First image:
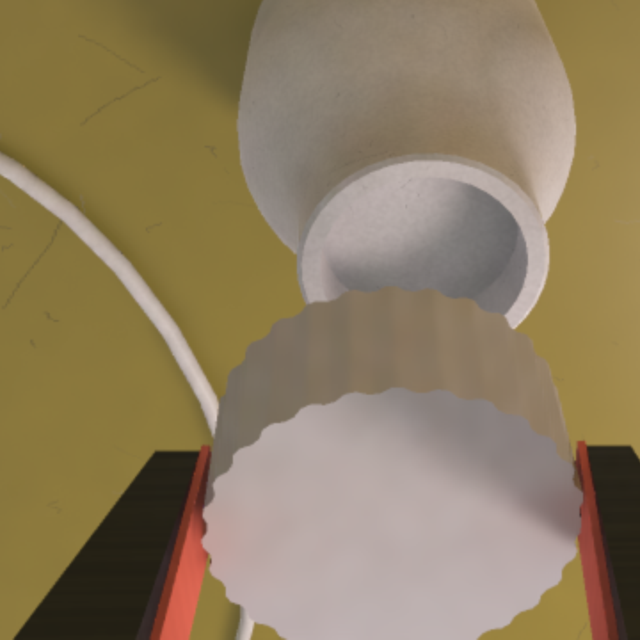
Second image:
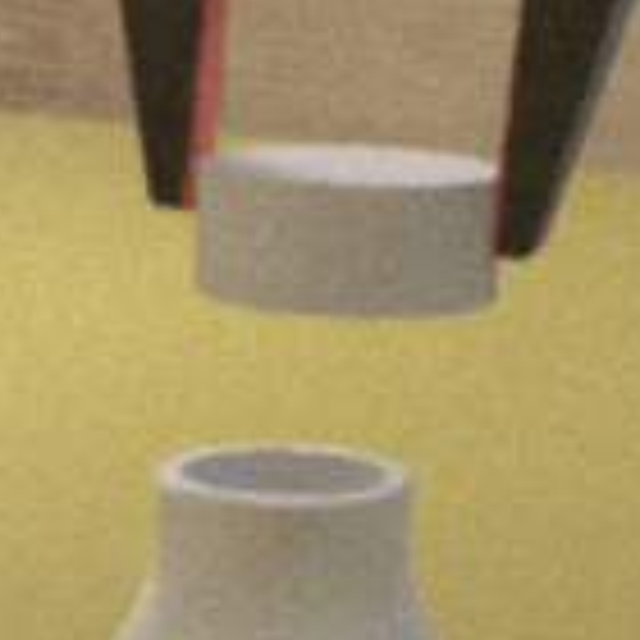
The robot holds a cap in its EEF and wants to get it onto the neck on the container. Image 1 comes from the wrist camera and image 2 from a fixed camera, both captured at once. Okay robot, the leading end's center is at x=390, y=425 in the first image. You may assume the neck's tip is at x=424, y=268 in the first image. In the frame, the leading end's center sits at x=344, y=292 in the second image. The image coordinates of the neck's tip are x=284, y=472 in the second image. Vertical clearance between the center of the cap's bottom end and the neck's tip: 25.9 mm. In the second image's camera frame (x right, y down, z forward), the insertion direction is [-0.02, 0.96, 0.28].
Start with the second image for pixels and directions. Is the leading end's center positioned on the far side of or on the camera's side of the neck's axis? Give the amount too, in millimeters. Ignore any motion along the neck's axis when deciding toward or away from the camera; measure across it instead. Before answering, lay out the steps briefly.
The second image: leading end at x=344, y=292, neck at x=284, y=472
The first image: leading end at x=390, y=425, neck at x=424, y=268
Let g be the gap along the axis, d the offset away from the second image's camera, and s the offset to the right in the second image
s ≈ 7.8 mm
In the second image it looks 26.4 mm out along the axis: 0.97 g + 0.23 d = 26.4
In the first image it looks 19.7 mm out along the axis: 0.56 g + 0.82 d + 0.13 s = 19.7
Solving: g = 26.0 mm, d = 5.0 mm
Answer: 5.0 mm to the far side
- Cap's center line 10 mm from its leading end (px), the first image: x=393, y=480
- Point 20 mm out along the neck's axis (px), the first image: x=435, y=352
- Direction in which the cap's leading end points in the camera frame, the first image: [-0.09, -0.52, 0.85]
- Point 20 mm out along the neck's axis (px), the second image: x=289, y=337
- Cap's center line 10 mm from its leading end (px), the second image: x=347, y=223
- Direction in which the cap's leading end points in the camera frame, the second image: [-0.03, 0.96, 0.27]
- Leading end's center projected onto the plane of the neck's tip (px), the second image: x=338, y=465
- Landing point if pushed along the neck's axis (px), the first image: x=383, y=308
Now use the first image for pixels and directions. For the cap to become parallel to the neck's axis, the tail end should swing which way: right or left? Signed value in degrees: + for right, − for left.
0
